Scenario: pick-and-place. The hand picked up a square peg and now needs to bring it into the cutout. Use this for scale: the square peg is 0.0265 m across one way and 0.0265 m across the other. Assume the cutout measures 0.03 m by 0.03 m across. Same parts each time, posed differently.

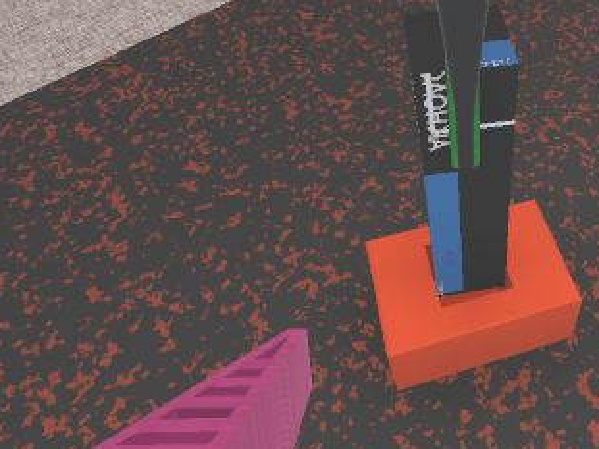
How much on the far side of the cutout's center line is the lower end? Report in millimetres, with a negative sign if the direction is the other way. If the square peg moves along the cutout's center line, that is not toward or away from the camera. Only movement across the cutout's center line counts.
-0.4

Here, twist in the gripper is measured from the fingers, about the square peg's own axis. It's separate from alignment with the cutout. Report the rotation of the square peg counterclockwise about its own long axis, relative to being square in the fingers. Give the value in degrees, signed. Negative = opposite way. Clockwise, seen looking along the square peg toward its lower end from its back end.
3

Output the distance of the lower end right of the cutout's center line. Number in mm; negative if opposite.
-0.4

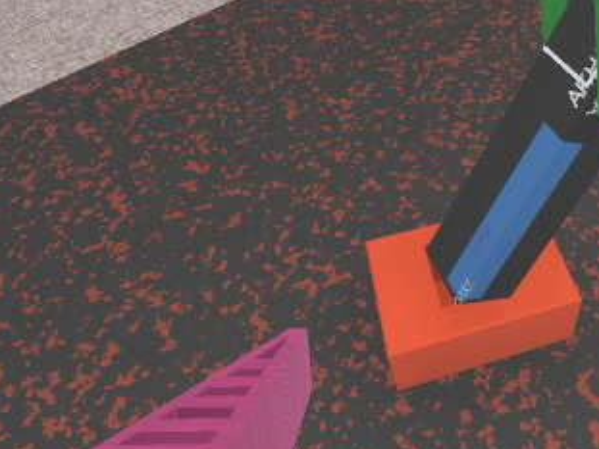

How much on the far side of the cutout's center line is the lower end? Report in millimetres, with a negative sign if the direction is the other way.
-10.2

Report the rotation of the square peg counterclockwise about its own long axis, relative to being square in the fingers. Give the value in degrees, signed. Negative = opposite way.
21

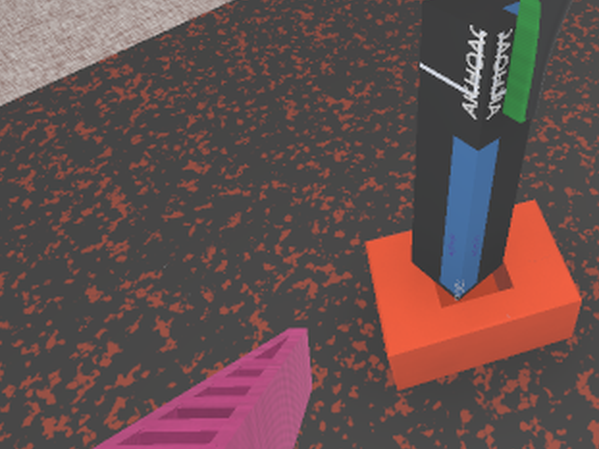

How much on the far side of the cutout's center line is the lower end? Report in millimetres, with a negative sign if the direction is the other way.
-0.2

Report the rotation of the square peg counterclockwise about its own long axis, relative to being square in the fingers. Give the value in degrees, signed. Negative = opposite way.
0

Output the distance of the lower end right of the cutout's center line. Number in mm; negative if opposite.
-4.2

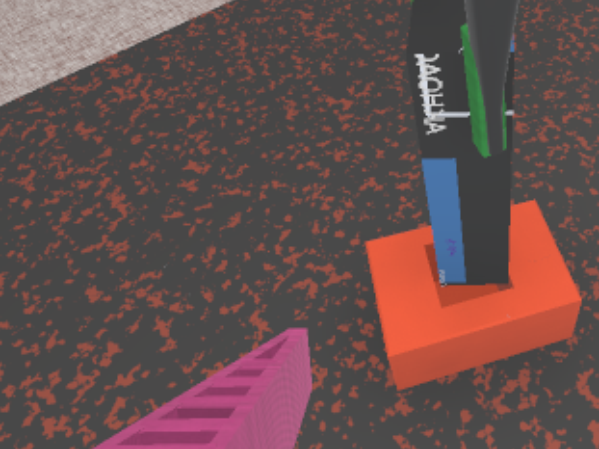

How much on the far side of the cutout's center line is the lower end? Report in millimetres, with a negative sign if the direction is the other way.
1.0

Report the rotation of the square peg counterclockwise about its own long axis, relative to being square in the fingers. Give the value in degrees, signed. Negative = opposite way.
-24

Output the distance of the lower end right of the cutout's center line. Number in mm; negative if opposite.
2.8

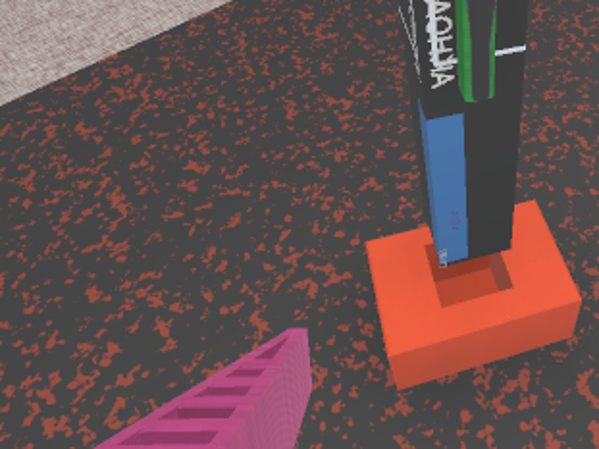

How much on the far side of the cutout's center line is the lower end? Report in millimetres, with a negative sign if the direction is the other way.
0.0

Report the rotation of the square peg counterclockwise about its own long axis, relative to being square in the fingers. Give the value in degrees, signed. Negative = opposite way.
0

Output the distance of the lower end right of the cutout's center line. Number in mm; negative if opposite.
0.0

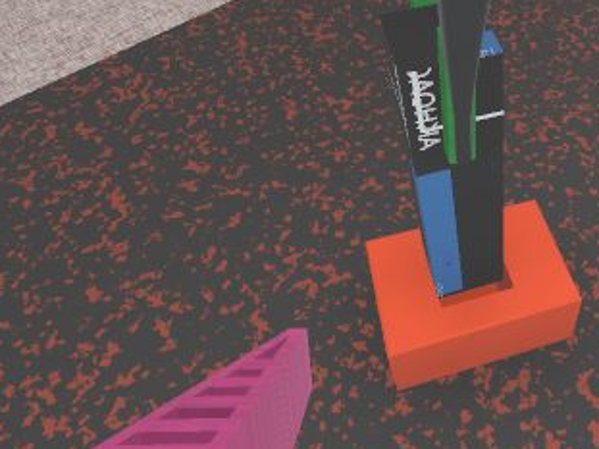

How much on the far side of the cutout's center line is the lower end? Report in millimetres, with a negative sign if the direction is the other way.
-0.6

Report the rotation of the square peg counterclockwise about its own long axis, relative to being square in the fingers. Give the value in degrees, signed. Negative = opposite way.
0

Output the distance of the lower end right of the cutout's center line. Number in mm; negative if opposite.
-2.3
